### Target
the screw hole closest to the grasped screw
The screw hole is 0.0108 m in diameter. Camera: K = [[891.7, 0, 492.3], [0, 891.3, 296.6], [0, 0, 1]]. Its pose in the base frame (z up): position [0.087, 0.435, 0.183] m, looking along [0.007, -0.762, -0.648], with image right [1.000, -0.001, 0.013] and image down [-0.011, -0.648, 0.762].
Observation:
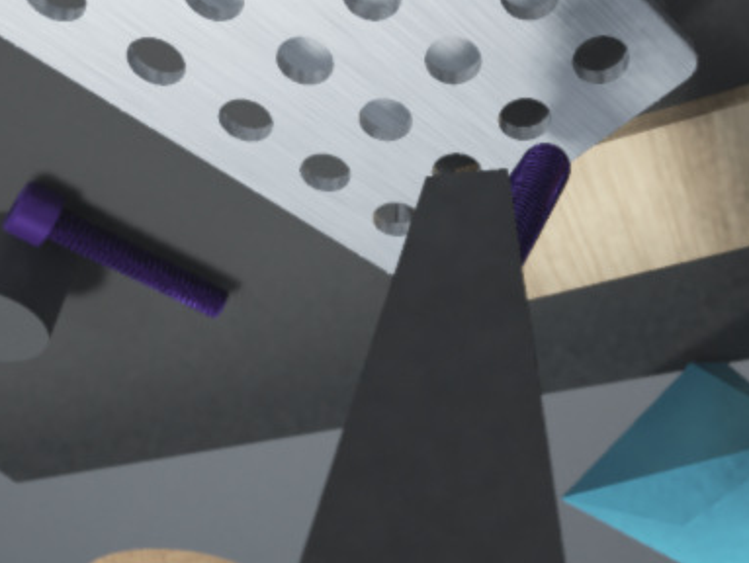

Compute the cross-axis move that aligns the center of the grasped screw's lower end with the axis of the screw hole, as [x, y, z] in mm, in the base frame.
[-3.6, -0.3, 0.0]

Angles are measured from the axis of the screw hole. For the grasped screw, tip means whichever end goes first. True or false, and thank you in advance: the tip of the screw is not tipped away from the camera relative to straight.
False

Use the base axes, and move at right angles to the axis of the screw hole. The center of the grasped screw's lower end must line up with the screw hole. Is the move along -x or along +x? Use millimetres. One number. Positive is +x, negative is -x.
-4

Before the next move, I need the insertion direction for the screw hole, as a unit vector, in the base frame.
[0.00, 0.00, -1.00]

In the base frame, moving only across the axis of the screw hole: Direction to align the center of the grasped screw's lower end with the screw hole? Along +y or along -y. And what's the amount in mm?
0 mm

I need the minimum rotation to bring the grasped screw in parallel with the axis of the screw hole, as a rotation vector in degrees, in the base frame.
[19, 16, 0]

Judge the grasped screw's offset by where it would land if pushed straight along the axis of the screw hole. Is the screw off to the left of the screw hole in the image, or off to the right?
It's off to the right.

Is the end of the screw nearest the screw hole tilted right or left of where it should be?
right

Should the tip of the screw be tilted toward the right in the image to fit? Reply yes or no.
no
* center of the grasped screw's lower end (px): [546, 166]
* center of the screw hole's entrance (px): [524, 119]
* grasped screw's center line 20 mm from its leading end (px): [521, 208]
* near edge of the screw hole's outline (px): [523, 97]
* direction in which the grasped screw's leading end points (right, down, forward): [0.26, -0.48, 0.84]
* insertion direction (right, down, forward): [-0.01, -0.76, 0.65]
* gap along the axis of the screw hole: 14 mm
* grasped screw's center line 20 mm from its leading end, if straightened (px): [552, 242]
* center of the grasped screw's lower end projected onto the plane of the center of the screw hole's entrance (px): [542, 118]
